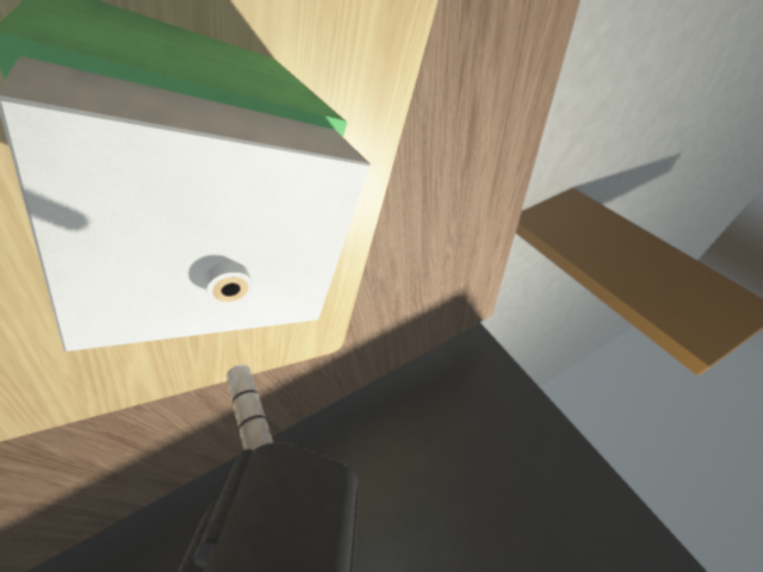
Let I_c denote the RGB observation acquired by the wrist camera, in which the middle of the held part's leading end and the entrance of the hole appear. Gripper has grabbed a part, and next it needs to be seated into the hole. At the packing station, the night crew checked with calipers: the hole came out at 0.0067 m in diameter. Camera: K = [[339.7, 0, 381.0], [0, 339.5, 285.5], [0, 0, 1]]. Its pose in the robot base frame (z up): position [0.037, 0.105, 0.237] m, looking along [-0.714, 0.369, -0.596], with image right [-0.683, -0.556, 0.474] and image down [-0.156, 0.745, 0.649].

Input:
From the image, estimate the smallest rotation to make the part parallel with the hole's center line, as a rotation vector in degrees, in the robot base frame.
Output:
[0, 0, 0]

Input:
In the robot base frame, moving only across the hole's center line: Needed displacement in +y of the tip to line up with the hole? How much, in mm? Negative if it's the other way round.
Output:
-0.3

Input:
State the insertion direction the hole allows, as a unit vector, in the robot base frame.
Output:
[0.00, 0.00, -1.00]

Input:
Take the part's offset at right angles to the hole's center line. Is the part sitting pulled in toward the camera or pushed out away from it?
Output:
Pulled in toward the camera, 2.6 mm.

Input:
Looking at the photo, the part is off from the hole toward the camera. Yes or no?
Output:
Yes

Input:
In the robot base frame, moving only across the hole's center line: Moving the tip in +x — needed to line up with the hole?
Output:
no
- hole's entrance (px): (230, 289)
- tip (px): (237, 369)
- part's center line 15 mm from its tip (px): (250, 417)
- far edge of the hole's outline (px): (232, 296)
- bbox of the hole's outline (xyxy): [220, 282, 241, 296]
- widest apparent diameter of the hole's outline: 21 px
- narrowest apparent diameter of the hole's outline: 14 px
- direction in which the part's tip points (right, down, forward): [-0.47, -0.65, 0.60]
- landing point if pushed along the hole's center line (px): (214, 288)
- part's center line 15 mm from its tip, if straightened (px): (250, 417)
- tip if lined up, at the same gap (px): (256, 368)
